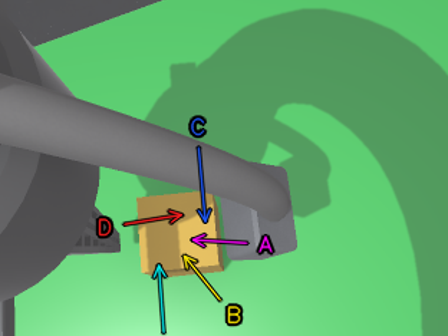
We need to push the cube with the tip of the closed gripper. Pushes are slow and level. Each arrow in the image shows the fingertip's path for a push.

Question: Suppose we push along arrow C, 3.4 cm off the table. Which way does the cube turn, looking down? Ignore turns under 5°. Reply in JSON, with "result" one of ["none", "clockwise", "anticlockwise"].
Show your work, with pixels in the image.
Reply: The push goes from (198, 147) to (205, 221).
In the image, it goes mostly down.
The center of mass is at (183, 237). Projected to the push's height, it's at (180, 234).
The push's line passes right of the center of mass.
Pushing down, right of the center of mass, turns it clockwise.
Answer: {"result": "clockwise"}
